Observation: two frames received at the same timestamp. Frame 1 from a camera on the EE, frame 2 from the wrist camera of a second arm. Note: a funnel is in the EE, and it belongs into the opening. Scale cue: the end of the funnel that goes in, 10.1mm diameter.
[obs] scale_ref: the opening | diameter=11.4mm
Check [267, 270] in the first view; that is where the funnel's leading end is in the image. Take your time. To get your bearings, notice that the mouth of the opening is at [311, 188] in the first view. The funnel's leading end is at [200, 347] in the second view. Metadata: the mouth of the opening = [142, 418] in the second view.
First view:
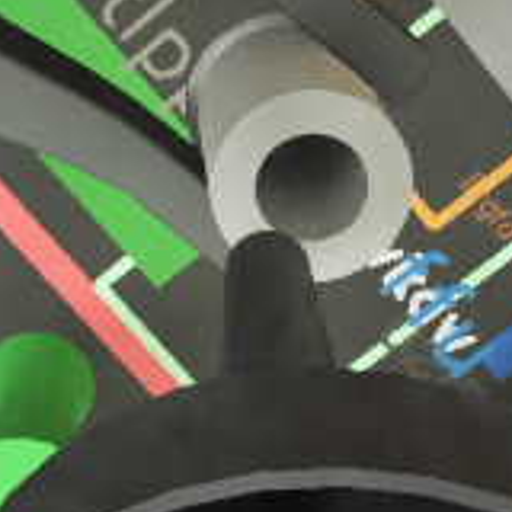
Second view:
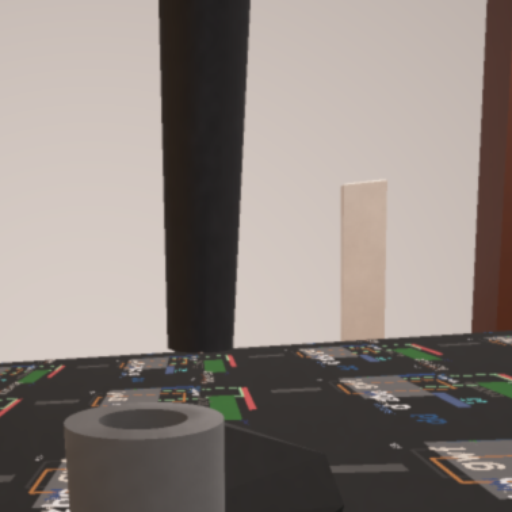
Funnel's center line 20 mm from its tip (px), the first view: [275, 352]
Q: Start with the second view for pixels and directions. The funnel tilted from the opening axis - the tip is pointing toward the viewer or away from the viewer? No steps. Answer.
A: Away
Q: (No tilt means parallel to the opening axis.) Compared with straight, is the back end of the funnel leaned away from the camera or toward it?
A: Toward the camera
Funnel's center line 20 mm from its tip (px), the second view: [202, 176]
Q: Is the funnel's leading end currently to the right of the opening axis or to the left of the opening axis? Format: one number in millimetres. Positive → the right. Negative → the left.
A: +7.4
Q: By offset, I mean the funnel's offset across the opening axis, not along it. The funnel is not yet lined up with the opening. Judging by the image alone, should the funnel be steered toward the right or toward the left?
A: Toward the left
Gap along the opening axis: 8.8 mm
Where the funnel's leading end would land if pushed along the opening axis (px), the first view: [260, 239]
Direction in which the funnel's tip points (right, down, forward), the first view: [0.08, -0.26, 0.96]
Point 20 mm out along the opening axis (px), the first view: [338, 257]
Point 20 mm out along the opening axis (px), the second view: [136, 258]
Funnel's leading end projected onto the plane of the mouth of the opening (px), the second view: [201, 415]
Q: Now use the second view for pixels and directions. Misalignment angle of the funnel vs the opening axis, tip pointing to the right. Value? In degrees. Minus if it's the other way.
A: -1
